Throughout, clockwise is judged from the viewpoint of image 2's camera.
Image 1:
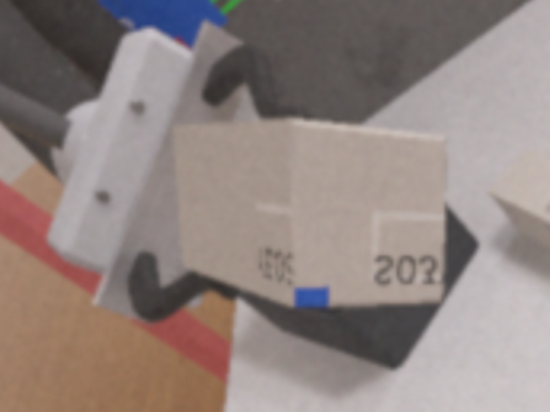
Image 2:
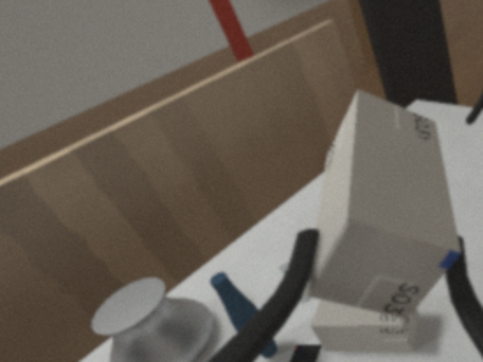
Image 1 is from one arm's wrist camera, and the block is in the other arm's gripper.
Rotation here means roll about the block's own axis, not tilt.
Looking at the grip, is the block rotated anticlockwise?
no
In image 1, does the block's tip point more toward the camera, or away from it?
toward
